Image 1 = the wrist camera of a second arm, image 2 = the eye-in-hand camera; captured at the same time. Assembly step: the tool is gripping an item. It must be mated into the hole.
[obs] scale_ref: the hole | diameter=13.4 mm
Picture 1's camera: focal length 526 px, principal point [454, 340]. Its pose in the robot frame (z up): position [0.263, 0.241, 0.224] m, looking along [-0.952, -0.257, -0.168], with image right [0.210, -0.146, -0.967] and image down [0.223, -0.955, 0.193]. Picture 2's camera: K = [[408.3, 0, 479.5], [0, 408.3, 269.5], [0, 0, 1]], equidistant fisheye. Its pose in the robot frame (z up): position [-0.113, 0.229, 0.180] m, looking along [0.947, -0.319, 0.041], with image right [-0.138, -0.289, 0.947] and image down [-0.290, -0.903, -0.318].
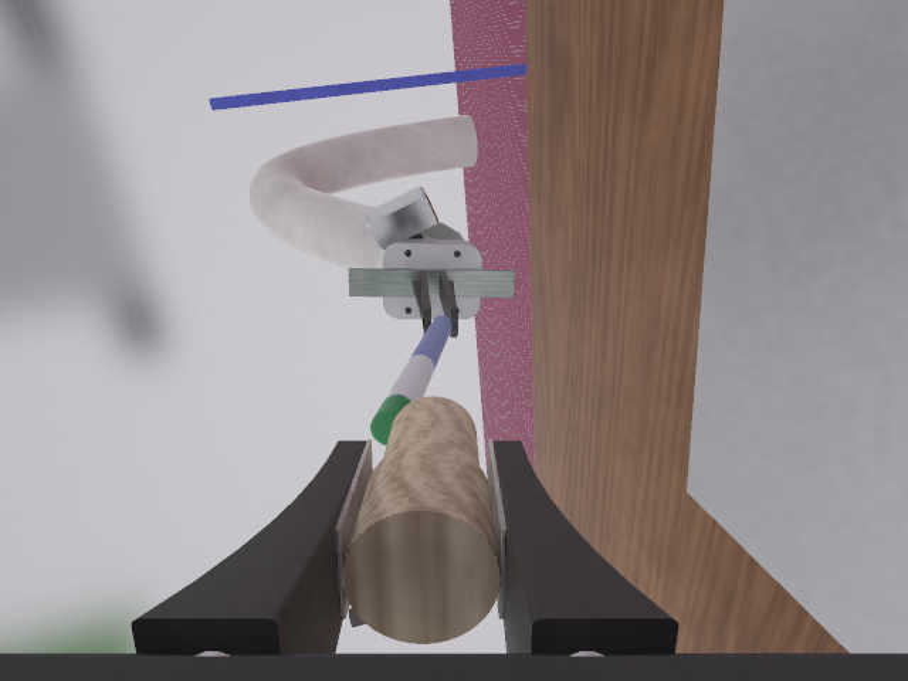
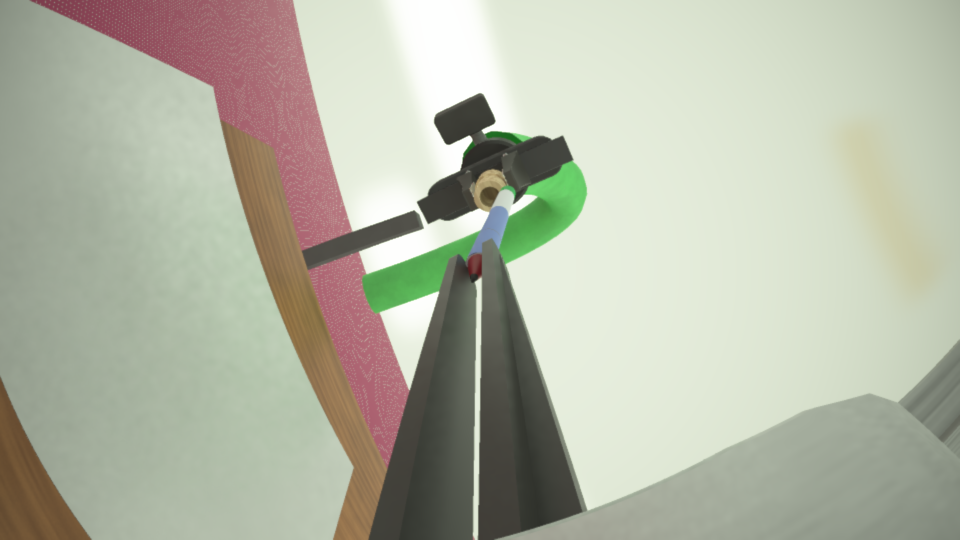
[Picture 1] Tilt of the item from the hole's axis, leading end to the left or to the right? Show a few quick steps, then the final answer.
Leading end at [388, 430]
50 mm back along its center line: [419, 370]
If it were straight, that would be at [405, 369]
The difference has a component of 13.4 px to the right
At about 2.89 px/mm, that's 13.4 / 2.89 = 4.6 mm
Its tail end leans asin(4.6 / 50) = 5° that way, so its leading end points to the left
=> left
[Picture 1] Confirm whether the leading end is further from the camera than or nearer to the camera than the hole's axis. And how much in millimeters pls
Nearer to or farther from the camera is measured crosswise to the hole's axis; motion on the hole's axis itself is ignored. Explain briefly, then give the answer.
Leading end at [388, 430], hole at [433, 436]
Gap along the axis ≈ 6.3 mm
Pushed straight in, it lands at [385, 441]
Its miss has a component of 13.4 px further from the camera
Scale that way ≈ 3.77 px/mm
Offset = 13.4 / 3.77 = 3.6 mm
=> further, 3.6 mm
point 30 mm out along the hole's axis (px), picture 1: [437, 392]
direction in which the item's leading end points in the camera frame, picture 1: [-0.09, 0.25, -0.96]
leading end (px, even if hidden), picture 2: [507, 192]
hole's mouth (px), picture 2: [490, 196]
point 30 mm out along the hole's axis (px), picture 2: [487, 206]
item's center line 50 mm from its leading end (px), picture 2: [499, 213]
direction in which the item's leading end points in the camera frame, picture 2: [0.15, -0.39, 0.91]
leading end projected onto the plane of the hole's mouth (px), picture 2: [507, 191]
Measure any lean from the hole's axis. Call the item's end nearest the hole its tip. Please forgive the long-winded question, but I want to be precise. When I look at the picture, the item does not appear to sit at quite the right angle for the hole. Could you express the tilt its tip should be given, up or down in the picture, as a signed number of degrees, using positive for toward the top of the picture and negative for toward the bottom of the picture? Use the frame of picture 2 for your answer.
-3°
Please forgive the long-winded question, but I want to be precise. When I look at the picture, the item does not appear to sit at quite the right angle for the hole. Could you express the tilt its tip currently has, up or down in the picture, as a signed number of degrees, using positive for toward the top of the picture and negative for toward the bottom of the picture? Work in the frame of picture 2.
+3°
